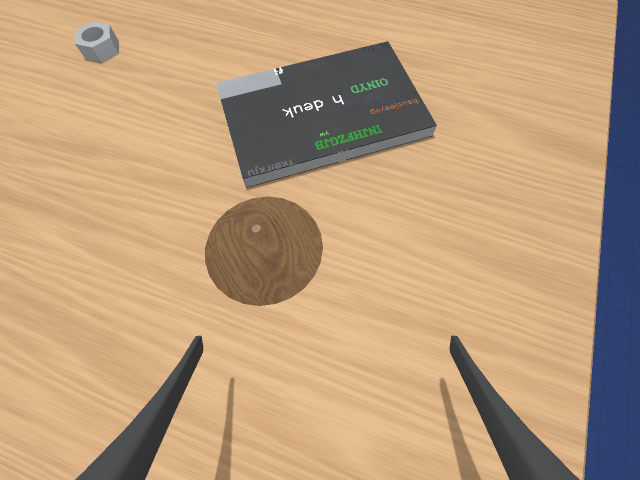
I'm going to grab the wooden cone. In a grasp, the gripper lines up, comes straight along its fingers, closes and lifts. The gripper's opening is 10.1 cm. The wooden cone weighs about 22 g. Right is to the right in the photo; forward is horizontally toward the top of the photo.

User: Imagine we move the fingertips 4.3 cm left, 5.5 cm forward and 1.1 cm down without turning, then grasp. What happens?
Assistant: The fingers miss it, and close on air.

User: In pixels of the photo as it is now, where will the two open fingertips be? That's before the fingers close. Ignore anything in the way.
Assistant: (139, 232) and (341, 231)

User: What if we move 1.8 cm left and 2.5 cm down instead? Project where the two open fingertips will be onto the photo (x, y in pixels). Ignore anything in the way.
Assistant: (180, 350) and (394, 350)

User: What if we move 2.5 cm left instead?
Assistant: (141, 342) and (388, 342)
